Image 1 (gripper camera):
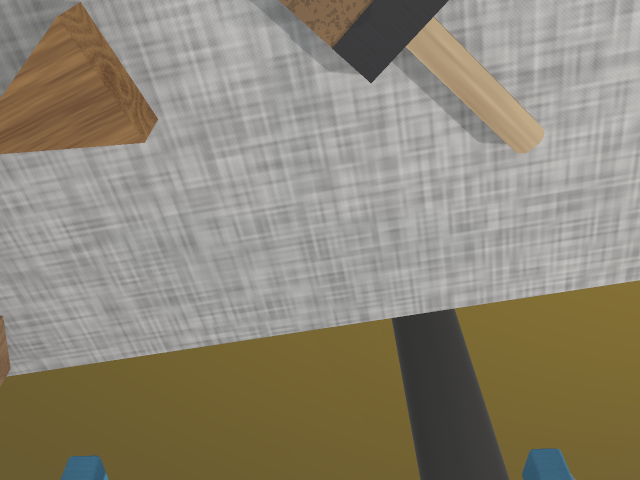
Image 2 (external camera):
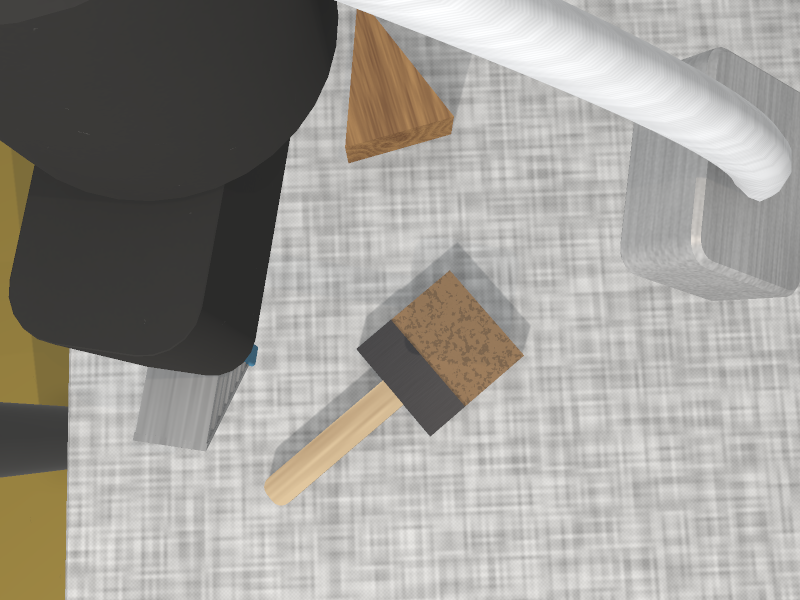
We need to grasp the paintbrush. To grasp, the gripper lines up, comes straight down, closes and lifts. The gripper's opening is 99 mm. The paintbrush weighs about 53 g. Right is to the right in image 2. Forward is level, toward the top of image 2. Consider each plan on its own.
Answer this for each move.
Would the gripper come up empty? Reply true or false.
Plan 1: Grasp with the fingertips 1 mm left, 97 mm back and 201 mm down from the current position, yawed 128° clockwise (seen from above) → false
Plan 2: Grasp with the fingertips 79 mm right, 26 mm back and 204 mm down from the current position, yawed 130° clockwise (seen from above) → false
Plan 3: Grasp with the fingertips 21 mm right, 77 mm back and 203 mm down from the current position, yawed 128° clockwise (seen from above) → false
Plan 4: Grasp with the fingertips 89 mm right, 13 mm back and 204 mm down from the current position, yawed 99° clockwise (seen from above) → true
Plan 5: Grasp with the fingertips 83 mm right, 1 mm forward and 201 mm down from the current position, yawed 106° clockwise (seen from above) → true
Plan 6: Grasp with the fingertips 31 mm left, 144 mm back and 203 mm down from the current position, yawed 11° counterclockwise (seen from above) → true
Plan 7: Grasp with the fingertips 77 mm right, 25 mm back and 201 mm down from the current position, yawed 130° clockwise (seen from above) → false
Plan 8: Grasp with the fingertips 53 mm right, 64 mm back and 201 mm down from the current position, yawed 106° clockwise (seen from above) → false
